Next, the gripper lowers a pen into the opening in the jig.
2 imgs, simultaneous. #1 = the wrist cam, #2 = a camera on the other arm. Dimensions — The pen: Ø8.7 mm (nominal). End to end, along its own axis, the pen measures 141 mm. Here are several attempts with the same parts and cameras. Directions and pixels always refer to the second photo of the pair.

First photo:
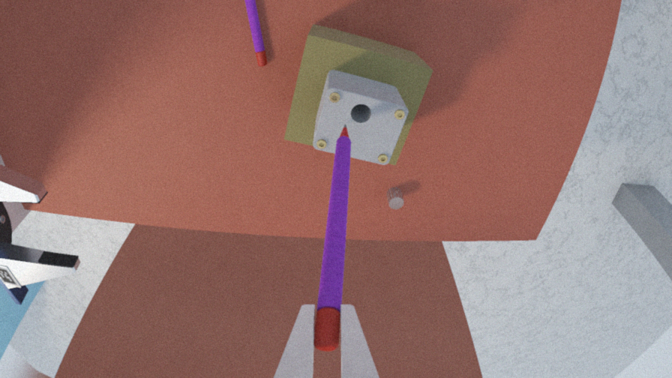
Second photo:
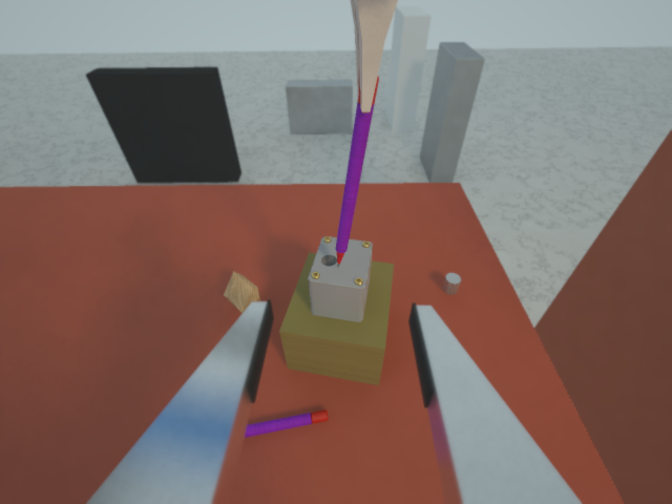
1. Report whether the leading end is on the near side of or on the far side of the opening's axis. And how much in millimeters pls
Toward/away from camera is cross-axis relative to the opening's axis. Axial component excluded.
near side, 9.5 mm

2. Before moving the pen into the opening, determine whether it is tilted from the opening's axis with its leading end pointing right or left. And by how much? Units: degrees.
left, 6°

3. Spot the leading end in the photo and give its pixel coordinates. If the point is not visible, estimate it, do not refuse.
(338, 266)

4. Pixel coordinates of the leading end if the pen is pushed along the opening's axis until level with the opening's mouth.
(338, 268)

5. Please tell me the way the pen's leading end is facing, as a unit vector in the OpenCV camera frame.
[-0.10, 0.68, 0.73]

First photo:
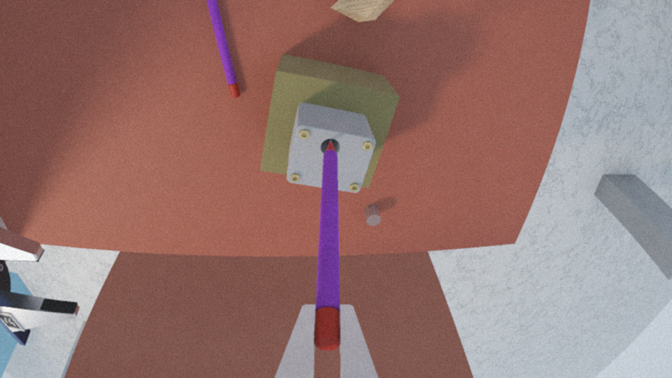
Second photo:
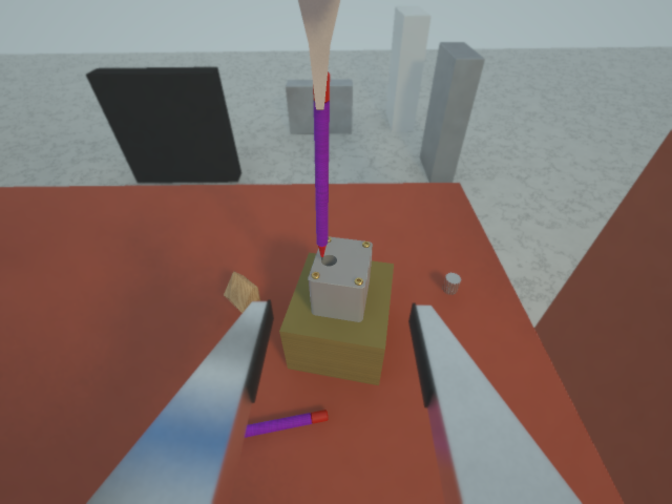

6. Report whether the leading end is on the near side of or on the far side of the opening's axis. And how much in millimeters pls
far side, 0.4 mm

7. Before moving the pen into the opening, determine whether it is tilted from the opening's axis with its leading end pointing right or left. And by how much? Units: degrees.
left, 2°

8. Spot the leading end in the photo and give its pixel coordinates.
(322, 260)

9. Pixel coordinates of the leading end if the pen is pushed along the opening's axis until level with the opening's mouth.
(322, 260)

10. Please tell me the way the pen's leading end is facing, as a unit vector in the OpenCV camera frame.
[-0.03, 0.68, 0.73]

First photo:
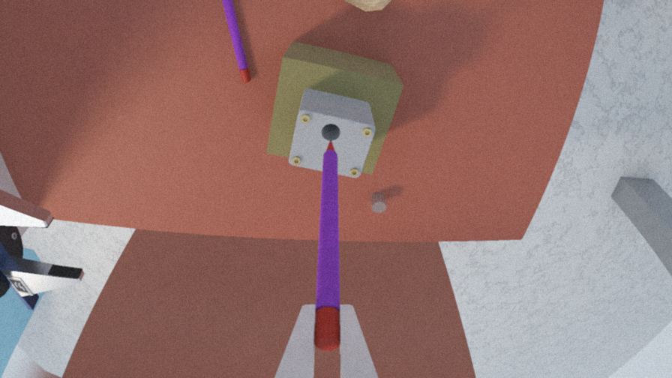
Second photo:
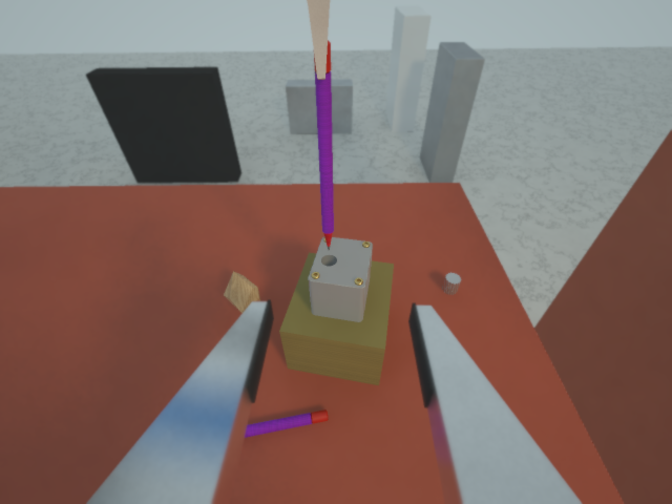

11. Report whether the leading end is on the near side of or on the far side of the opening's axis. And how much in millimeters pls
0.0 mm

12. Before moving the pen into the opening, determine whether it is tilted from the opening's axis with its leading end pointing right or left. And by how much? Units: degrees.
0°

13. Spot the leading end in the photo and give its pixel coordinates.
(328, 250)

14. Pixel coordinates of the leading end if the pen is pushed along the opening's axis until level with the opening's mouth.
(329, 260)

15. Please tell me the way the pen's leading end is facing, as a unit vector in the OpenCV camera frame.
[0.01, 0.73, 0.68]
